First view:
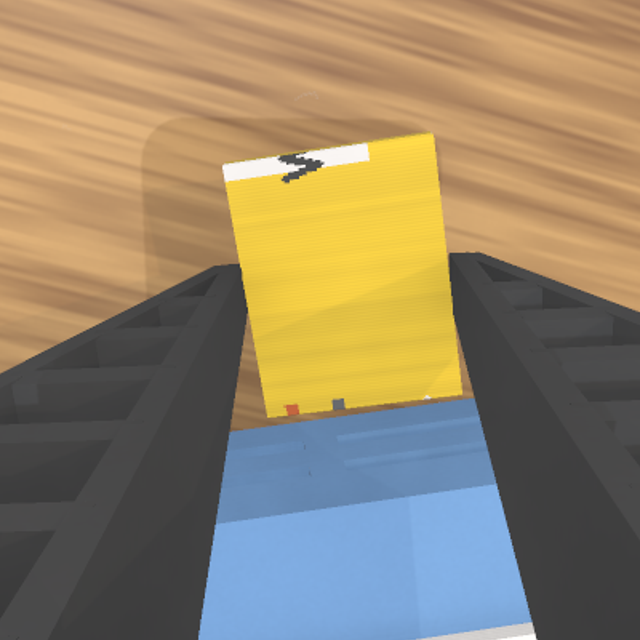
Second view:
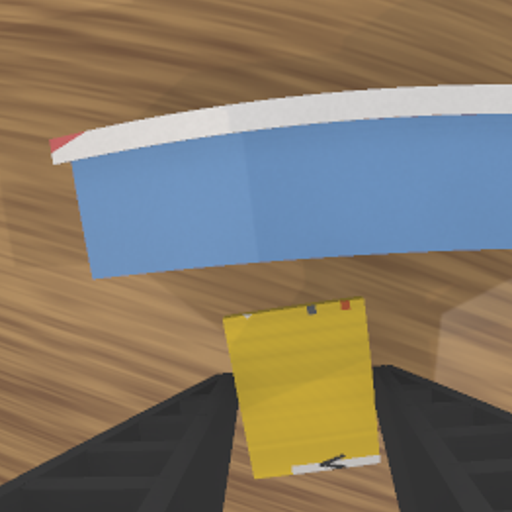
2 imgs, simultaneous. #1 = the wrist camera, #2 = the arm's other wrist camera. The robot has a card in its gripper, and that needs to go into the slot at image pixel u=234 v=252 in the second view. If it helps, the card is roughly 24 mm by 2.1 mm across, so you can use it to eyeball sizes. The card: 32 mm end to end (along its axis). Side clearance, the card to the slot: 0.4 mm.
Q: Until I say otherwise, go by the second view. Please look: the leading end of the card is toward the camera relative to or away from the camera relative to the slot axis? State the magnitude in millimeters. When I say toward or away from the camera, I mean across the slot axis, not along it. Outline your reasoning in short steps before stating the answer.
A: The second view: leading end at (292, 306), slot at (234, 252)
The first view: leading end at (363, 403), slot at (439, 452)
Let g be the gap along the axis, d the offset away from the second view's camera, and s the offset to the right in the second view
s ≈ 8.8 mm
In the second view it looks 10.3 mm out along the axis: 0.98 g - 0.18 d + 0.01 s = 10.3
In the first view it looks 6.3 mm out along the axis: 0.89 g + 0.46 d = 6.3
Solving: g = 9.5 mm, d = -4.8 mm
Answer: Toward, 4.8 mm

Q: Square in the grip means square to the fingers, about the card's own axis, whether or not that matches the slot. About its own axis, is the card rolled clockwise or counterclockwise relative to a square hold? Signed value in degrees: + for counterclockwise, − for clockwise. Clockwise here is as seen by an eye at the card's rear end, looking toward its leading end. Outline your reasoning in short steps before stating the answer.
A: Across its leading end, its midline runs from (223, 317) to (363, 296)
Square in the fingers, that would run from (223, 316) to (363, 296)
So it's rolled about 0°
Answer: 0

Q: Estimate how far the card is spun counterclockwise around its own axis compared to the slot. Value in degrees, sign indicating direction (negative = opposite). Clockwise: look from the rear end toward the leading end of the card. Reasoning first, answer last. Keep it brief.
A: Across its leading end, its midline runs from (223, 317) to (363, 296)
Matched to the slot, that would run from (224, 314) to (363, 299)
So it's rolled about 8° clockwise
Answer: -8

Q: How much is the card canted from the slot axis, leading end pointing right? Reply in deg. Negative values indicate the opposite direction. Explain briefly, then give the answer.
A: Leading end at (292, 306)
30 mm back along its center line: (315, 460)
If it were straight, that would be at (308, 460)
The difference has a component of 6.8 px right
At about 5.3 px/mm, that's 6.8 / 5.3 = 1.3 mm
Its rear end leans asin(1.3 / 30) = 2° that way, so its leading end points left
Answer: -2
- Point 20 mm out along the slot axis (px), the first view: (428, 306)
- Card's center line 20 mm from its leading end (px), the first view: (341, 249)
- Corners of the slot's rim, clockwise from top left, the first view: (343, 460), (528, 434), (535, 444), (346, 470)
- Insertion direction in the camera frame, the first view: [0.11, 0.95, 0.28]
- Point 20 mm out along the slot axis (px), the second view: (249, 360)
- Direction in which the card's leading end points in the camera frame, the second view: [-0.16, -0.91, -0.38]
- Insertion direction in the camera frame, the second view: [-0.12, -0.91, -0.40]
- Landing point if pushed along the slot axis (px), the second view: (286, 251)
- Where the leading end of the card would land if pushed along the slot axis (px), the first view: (370, 472)
